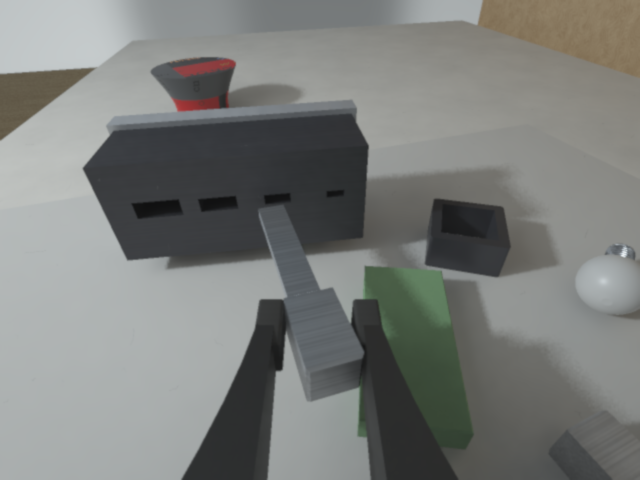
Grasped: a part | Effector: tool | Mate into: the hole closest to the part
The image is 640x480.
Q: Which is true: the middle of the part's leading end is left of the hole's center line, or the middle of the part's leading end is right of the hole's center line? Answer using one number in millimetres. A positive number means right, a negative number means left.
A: -3
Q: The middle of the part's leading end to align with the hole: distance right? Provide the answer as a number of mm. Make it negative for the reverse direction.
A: 3
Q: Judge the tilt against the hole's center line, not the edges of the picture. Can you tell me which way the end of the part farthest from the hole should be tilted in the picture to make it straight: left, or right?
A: Left
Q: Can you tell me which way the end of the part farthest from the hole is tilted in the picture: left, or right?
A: Right
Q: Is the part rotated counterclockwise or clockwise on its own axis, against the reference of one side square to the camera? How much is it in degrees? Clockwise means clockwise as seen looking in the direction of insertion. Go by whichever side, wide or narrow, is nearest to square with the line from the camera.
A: Clockwise, 13°
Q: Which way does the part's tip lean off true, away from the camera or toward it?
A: Away
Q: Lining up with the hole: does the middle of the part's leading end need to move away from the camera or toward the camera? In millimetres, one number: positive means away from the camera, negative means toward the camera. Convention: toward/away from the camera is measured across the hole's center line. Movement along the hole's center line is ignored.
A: -3
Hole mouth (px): x=277, y=198
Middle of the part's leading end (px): x=271, y=210
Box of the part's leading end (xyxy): [258, 204, 283, 216]
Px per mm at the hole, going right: 2.0
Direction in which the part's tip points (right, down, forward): [-0.29, -0.58, 0.76]
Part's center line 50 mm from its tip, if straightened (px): x=273, y=283
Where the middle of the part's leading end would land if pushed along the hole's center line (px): x=271, y=204
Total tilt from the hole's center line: 11°
